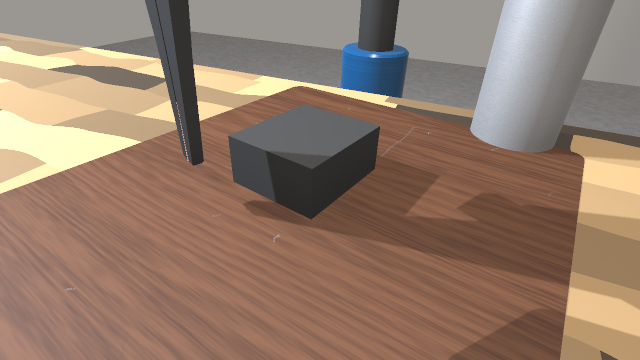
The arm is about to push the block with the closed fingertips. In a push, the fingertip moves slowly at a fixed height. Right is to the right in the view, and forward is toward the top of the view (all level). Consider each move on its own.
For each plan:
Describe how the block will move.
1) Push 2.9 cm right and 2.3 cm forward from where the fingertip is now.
It slides, and turns clockwise by about 10° (seen from above).
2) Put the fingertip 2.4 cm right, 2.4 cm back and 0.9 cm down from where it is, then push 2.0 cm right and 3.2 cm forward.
It slides along with almost no turn.
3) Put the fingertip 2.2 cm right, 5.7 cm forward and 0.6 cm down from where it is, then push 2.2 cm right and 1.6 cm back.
It slides along with almost no turn.
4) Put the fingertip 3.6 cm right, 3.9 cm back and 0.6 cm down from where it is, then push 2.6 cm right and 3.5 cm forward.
It slides, and turns counterclockwise by about 10° (seen from above).
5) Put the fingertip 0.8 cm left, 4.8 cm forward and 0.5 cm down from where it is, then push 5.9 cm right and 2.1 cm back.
It slides, and turns counterclockwise by about 10° (seen from above).
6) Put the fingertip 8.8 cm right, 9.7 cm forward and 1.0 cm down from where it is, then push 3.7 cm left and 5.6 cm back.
It slides, and turns counterclockwise by about 10° (seen from above).
